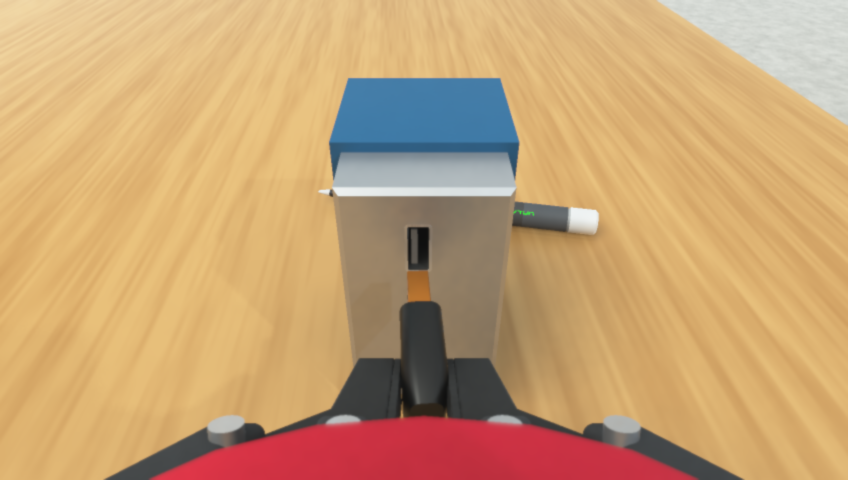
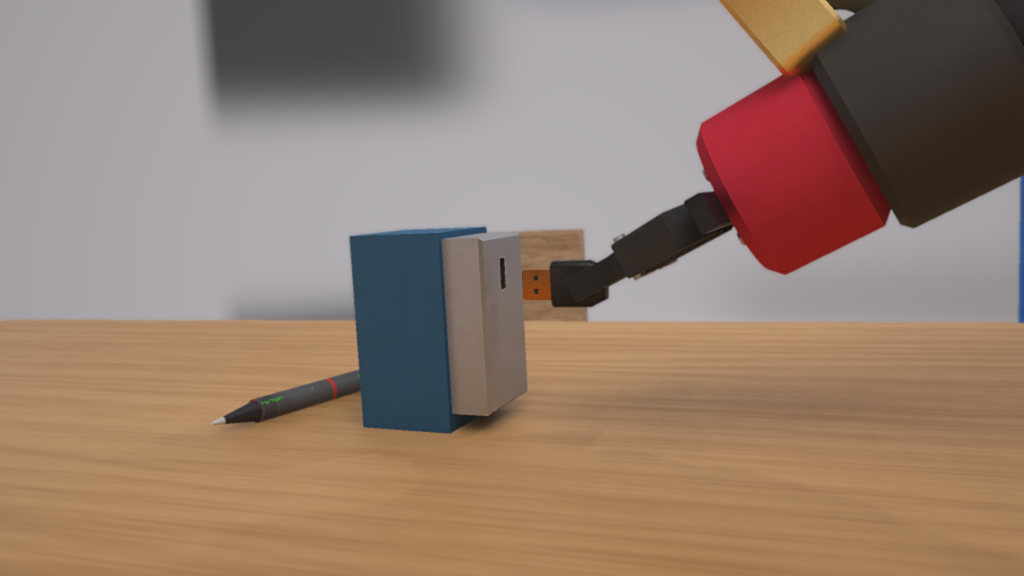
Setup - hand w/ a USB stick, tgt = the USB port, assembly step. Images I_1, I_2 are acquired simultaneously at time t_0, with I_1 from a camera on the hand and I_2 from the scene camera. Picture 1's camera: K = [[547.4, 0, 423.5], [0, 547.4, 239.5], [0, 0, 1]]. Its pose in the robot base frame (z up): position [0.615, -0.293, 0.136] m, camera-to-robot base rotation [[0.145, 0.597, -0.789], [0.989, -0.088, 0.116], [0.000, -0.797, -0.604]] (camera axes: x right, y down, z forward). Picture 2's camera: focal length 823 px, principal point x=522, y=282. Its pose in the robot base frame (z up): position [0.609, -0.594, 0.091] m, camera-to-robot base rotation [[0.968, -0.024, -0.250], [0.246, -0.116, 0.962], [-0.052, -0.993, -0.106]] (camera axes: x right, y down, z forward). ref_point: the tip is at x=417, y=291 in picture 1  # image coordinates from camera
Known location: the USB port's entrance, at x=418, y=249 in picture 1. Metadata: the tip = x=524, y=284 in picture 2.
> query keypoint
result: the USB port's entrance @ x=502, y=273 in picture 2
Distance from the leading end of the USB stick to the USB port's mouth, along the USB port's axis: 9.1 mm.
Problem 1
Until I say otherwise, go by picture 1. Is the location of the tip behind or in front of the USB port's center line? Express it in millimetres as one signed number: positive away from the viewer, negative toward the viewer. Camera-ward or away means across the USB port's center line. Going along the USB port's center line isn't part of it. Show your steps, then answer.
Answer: Picture 1: tip at x=417, y=291, USB port at x=418, y=249
Picture 2: tip at x=524, y=284, USB port at x=502, y=273
Let g be the gap along the axis, d the offset away from picture 1's camera, and s the offset to the right in picture 1
s ≈ 0.0 mm
In picture 1 it looks 9.1 mm out along the axis: 0.62 g + 0.79 d = 9.1
In picture 2 it looks 8.5 mm out along the axis: 0.91 g + 0.04 d + 0.41 s = 8.5
Solving: g = 9.1 mm, d = 4.3 mm
Answer: +4.3
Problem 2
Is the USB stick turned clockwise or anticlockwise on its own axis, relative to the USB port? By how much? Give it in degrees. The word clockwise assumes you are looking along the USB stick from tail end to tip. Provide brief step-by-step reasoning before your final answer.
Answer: Across its tip, its midline runs from x=407, y=291 to x=428, y=290
Matched to the USB port, that would run from x=407, y=291 to x=428, y=290
So it's rolled about 0°
Answer: 0 degrees
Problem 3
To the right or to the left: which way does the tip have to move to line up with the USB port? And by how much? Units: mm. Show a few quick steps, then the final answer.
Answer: Tip at x=417, y=291, USB port at x=418, y=249
Gap along the axis ≈ 9.1 mm
Pushed straight in, it lands at x=418, y=264
Its miss has a component of 0.0 px to the left
Scale that way ≈ 4.4 px/mm
Offset = 0.0 / 4.4 = 0.0 mm
Answer: 0.0 mm
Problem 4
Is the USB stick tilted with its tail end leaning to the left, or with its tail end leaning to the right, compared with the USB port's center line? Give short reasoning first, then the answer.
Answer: Tip at x=417, y=291
30 mm back along its center line: x=425, y=408
If it were straight, that would be at x=416, y=409
The difference has a component of 9.5 px to the right
At about 5.8 px/mm, that's 9.5 / 5.8 = 1.6 mm
Its tail end leans asin(1.6 / 30) = 3° that way, so its tip points to the left
Answer: right
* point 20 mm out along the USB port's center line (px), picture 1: x=417, y=312
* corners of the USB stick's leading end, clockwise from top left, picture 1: x=406, y=270, x=428, y=269, x=427, y=310, x=407, y=311
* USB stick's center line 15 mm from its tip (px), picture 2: x=560, y=283
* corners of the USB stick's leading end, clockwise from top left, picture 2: x=521, y=269, x=525, y=268, x=526, y=298, x=523, y=300
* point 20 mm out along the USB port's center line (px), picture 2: x=549, y=272
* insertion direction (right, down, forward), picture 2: [-0.92, 0.01, 0.39]
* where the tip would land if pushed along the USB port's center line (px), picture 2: x=503, y=284
